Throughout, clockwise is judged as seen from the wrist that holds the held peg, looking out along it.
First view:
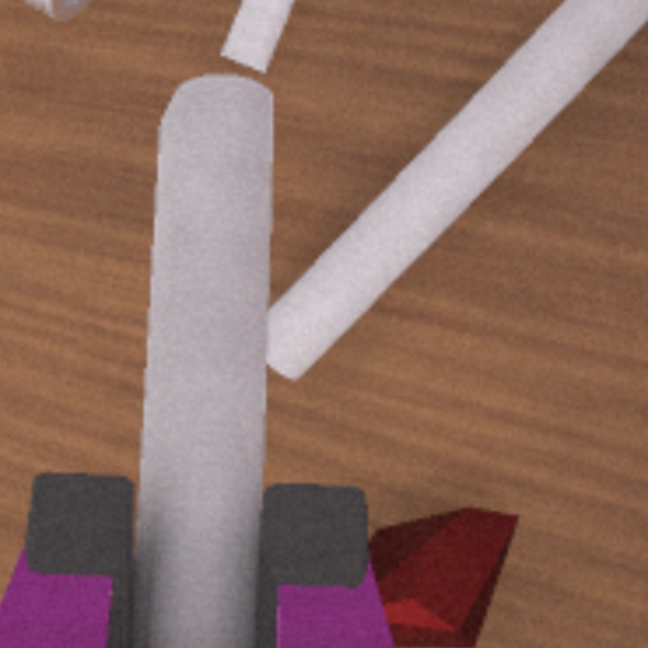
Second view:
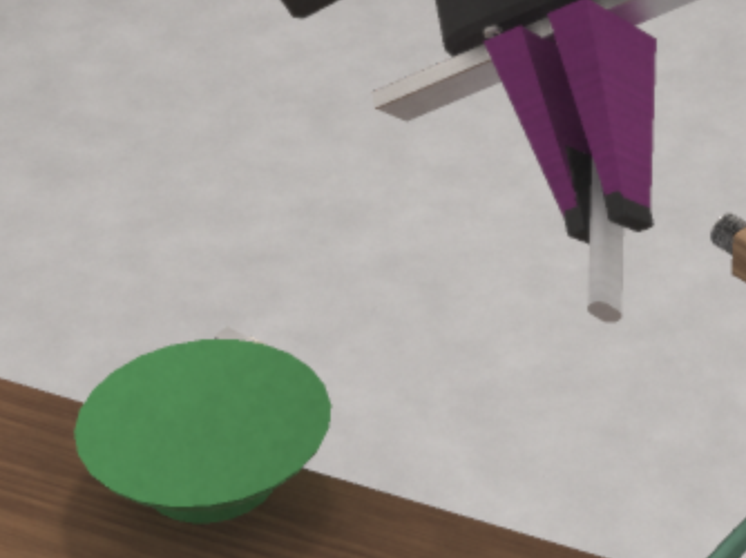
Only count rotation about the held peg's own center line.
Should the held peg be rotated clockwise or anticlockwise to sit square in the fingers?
Anticlockwise
